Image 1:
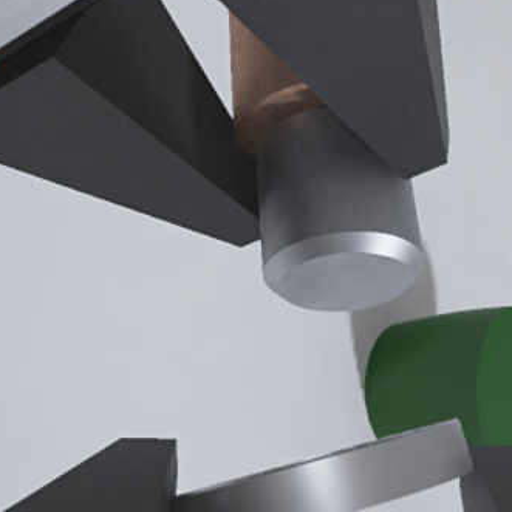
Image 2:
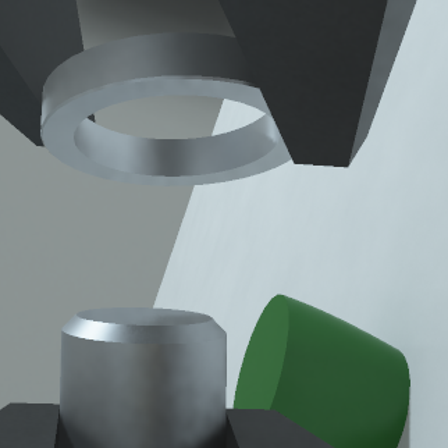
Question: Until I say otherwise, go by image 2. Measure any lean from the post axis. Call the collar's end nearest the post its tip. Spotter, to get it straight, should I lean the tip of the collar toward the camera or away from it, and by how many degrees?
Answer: Away from the camera, 19°

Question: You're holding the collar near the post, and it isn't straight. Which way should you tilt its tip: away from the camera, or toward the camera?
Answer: away

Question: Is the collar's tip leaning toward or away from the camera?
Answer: It's leaning toward the camera.

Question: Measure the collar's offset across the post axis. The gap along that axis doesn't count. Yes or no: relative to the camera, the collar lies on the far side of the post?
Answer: No

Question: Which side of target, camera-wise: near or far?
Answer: Near.

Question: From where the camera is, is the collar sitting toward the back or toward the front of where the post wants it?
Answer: front

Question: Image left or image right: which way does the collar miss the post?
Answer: Image right

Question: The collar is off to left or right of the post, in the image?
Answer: Right

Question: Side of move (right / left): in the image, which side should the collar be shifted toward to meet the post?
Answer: Left
